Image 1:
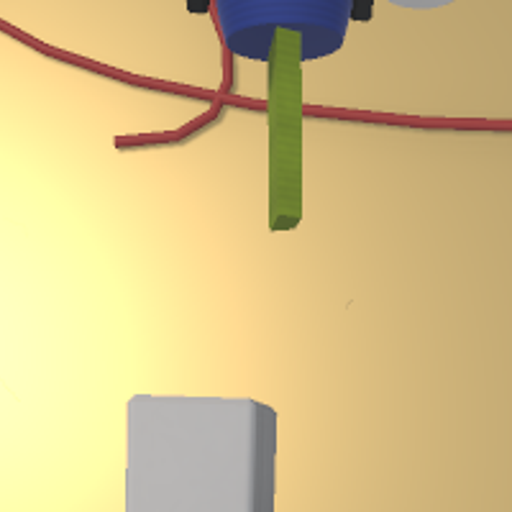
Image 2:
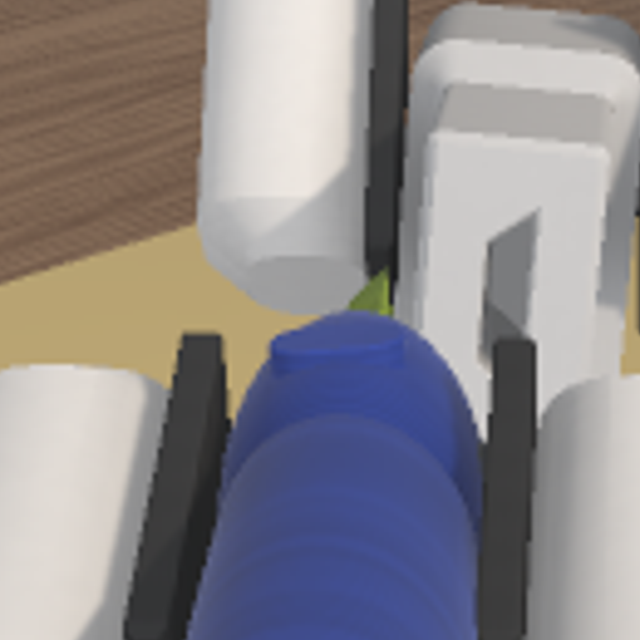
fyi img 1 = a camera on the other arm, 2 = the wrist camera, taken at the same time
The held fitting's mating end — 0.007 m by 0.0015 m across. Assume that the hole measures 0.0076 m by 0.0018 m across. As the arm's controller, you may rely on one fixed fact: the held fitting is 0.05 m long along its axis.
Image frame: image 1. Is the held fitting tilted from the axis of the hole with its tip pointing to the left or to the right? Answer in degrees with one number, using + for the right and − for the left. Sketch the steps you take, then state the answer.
Tip at (286, 223)
10 mm back along its center line: (284, 41)
If it were straight, that would be at (292, 41)
The difference has a component of 7.6 px to the left
At about 17.66 px/mm, that's 7.6 / 17.66 = 0.4 mm
Its rear end leans asin(0.4 / 10) = 2° that way, so its tip points to the right
So: 2

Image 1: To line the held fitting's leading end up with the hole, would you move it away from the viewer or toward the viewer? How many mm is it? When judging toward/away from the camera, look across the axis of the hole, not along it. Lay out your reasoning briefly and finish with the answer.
Image 1: tip at (286, 223), hole at (207, 400)
Image 2: tip at (375, 359), hole at (504, 305)
Let g be the gap along the axis, d the offset away from image 1's camera, and s the offset to the right in image 1
s ≈ 4.3 mm
In image 1 it looks 10.2 mm out along the axis: 1.0 g - 0.03 d = 10.2
In image 2 it looks 2.7 mm out along the axis: 0.25 g + 0.95 d + 0.18 s = 2.7
Solving: g = 10.2 mm, d = -0.7 mm
So: 0.7 mm away

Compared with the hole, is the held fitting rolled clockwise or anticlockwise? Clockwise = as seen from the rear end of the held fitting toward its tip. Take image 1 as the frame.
anticlockwise

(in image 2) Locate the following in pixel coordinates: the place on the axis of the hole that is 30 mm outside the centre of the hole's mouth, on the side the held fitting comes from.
(464, 552)

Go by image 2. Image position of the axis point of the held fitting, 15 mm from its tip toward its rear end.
(357, 486)

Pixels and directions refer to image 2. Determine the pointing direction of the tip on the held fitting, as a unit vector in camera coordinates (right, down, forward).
[-0.01, -0.33, 0.95]

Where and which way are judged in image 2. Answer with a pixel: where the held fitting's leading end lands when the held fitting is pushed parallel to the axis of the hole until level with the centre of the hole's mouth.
(396, 290)

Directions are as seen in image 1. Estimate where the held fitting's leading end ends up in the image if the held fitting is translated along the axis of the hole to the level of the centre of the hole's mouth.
(280, 403)
